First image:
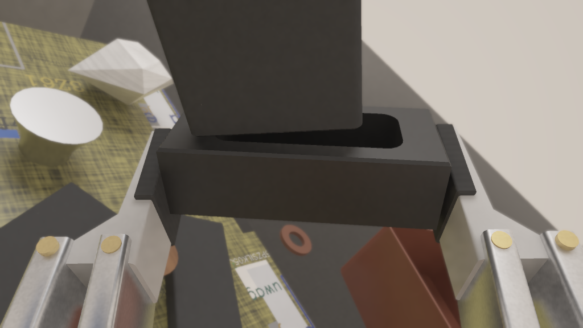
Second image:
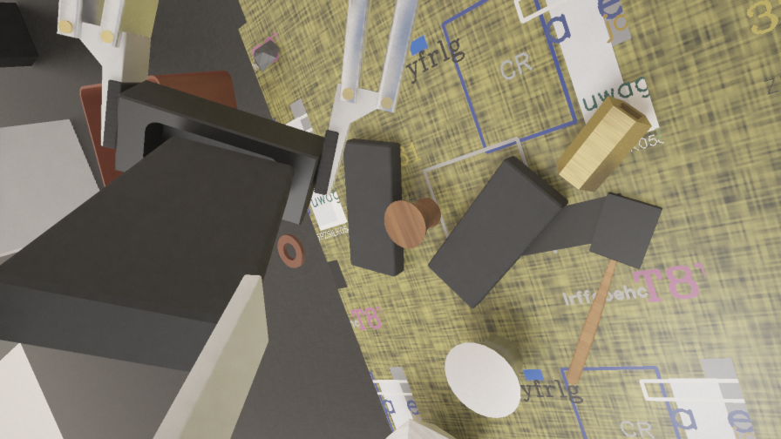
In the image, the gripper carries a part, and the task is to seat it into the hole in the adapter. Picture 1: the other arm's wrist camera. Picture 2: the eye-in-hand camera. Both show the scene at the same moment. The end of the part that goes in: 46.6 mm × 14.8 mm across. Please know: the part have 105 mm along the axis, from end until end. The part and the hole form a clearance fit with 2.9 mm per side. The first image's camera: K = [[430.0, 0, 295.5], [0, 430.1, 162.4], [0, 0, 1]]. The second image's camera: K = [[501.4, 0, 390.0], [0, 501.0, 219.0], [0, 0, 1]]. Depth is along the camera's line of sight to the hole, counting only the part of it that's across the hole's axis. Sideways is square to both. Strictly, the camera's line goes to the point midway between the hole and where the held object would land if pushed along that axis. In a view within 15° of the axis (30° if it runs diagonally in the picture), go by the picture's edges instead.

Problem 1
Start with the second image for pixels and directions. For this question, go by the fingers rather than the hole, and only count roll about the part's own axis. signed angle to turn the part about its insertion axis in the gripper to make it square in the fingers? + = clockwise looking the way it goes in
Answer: -15.5°

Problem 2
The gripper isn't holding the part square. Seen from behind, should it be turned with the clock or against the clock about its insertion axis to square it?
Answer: It should be turned against the clock.

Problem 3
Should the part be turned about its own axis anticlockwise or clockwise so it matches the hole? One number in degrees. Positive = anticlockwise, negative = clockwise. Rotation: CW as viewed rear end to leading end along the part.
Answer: -1.2

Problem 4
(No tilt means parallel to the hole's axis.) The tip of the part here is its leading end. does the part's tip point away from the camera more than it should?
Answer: yes

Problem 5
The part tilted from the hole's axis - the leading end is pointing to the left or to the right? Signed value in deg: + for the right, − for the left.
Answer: -1.3

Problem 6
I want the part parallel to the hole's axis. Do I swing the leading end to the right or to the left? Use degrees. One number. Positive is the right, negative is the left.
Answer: +1.3
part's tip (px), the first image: (277, 119)
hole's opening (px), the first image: (308, 126)
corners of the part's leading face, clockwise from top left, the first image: (205, 111), (355, 102), (358, 128), (195, 136)
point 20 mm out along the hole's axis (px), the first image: (310, 59)
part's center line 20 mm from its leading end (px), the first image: (266, 54)
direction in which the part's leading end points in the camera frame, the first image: [0.11, 0.75, 0.66]
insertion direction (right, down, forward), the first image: [0.00, 0.84, 0.55]
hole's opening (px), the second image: (211, 163)
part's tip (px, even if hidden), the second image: (231, 168)
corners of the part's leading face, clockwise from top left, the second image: (173, 137), (292, 167), (285, 196), (169, 169)
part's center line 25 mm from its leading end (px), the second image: (216, 190)
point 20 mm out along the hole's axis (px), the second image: (190, 186)
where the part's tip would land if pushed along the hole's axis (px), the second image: (234, 165)
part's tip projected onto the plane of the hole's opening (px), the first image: (277, 129)

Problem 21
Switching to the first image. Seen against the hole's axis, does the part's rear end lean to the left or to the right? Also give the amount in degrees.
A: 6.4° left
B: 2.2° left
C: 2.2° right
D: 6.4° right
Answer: A

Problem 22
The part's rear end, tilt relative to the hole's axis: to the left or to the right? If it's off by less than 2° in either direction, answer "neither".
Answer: left
